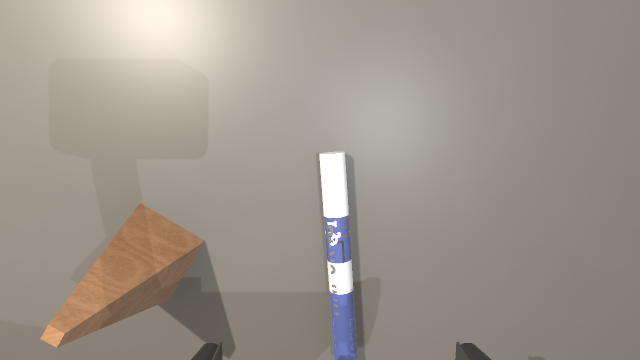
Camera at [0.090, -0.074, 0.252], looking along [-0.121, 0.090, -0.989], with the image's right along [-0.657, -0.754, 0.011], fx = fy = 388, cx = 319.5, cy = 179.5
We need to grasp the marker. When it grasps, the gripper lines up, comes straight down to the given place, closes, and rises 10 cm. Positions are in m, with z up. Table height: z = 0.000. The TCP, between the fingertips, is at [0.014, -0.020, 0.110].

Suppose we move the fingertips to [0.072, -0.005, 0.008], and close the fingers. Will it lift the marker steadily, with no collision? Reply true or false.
false

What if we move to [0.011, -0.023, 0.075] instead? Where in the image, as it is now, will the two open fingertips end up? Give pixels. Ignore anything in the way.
[249, 313] and [439, 313]

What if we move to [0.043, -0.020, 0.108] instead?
[173, 303] and [408, 303]

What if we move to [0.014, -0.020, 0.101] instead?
[227, 344] and [448, 344]

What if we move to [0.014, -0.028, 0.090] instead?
[247, 318] and [455, 318]

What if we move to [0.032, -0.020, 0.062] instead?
[220, 277] and [401, 277]

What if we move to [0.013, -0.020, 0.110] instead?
[224, 358] and [457, 358]

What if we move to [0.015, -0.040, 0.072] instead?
[270, 283] and [459, 283]
